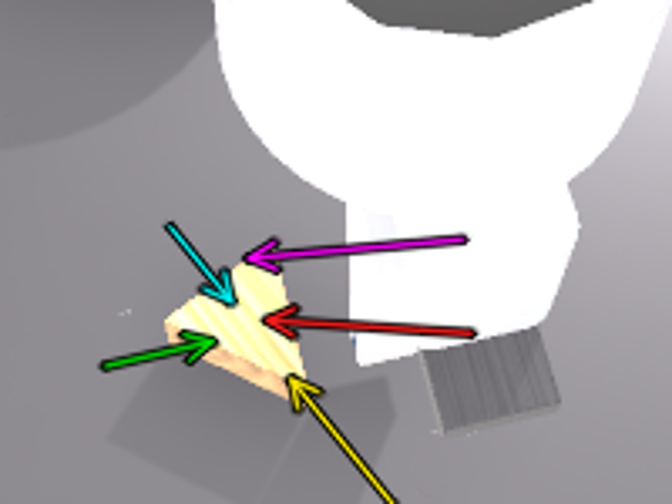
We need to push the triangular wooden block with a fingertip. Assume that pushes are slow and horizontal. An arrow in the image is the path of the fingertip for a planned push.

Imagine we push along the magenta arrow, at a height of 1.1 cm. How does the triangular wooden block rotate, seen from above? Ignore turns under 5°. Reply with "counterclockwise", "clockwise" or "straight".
counterclockwise
